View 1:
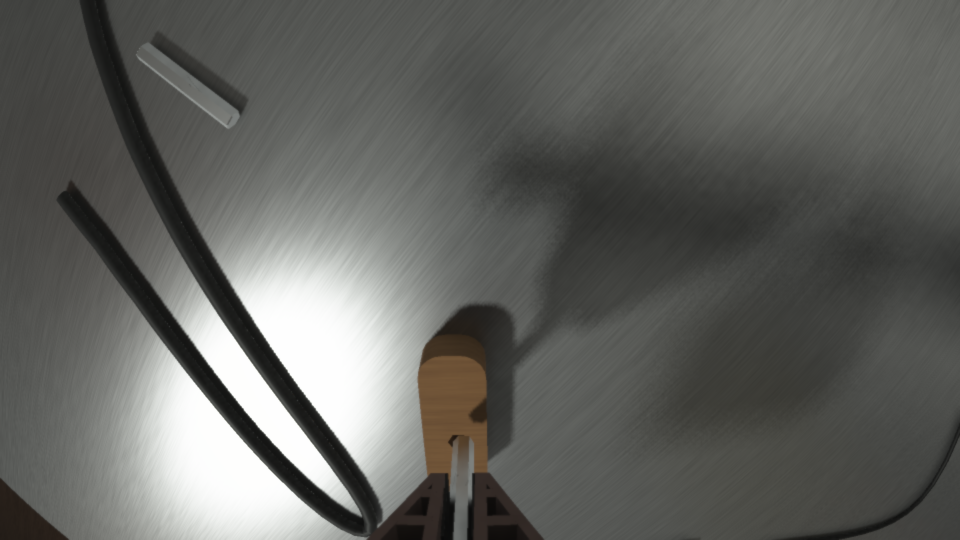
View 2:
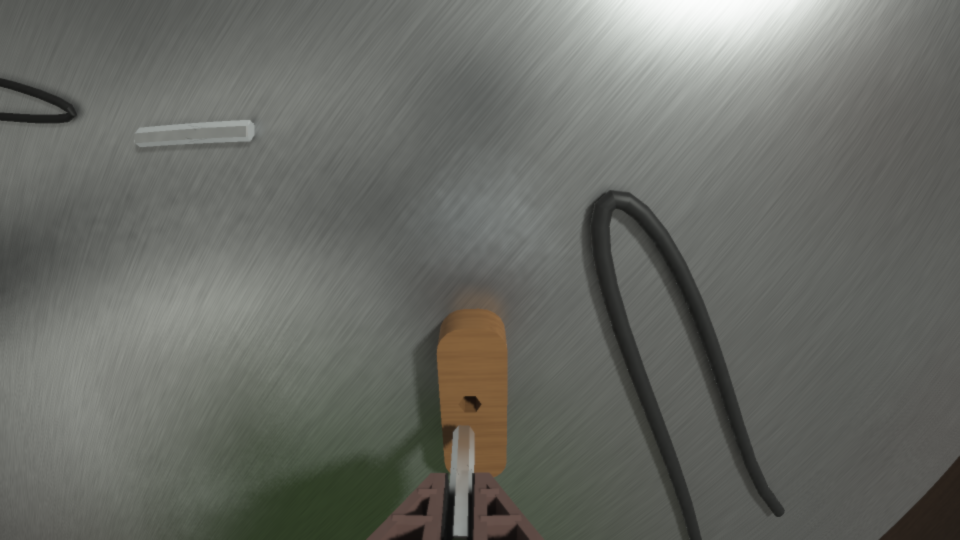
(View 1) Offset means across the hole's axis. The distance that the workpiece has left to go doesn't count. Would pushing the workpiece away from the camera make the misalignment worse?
No
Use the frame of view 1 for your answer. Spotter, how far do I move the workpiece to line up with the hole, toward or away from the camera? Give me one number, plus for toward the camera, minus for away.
-5.4 mm
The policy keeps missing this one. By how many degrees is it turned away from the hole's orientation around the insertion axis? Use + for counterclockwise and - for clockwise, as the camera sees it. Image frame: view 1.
-5°
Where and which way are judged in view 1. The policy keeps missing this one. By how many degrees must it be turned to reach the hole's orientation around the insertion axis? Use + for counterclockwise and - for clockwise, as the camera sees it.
5°
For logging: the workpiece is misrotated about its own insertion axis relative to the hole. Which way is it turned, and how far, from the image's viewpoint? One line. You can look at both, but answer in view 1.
clockwise 5 degrees
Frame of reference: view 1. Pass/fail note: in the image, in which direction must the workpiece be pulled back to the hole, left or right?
Left
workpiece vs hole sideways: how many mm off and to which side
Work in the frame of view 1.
1.4 mm, right
